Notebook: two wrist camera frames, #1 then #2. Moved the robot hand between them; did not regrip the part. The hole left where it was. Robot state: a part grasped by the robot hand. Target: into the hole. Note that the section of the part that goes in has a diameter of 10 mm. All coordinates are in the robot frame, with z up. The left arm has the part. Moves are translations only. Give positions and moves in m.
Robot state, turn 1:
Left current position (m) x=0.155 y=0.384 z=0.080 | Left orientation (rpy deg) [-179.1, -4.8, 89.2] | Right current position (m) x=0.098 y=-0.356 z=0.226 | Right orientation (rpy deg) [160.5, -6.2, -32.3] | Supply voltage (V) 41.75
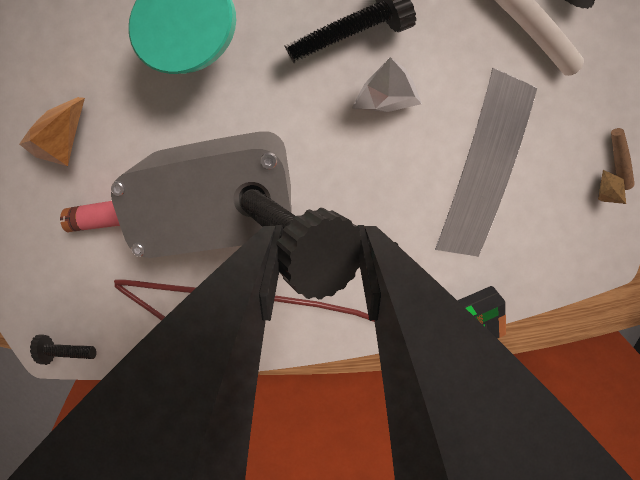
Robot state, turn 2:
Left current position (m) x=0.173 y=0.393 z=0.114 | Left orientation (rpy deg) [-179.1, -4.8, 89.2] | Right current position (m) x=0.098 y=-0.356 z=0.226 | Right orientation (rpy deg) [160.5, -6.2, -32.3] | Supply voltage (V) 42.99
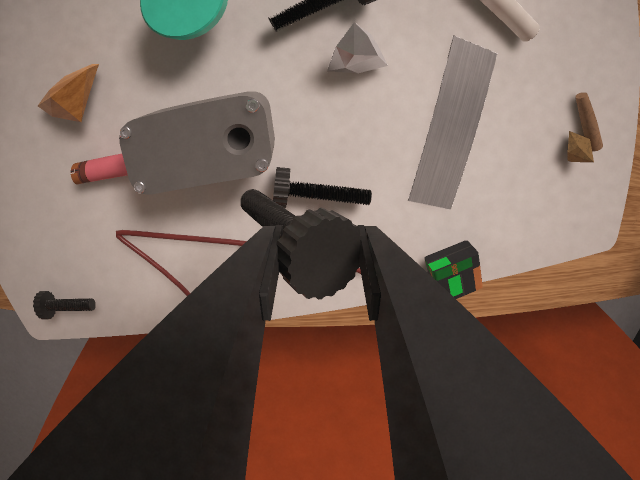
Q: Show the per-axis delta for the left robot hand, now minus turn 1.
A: x=0.018 y=0.009 z=0.034

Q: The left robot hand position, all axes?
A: x=0.173 y=0.393 z=0.114

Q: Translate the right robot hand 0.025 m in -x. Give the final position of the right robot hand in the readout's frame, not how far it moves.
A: x=0.073 y=-0.356 z=0.226
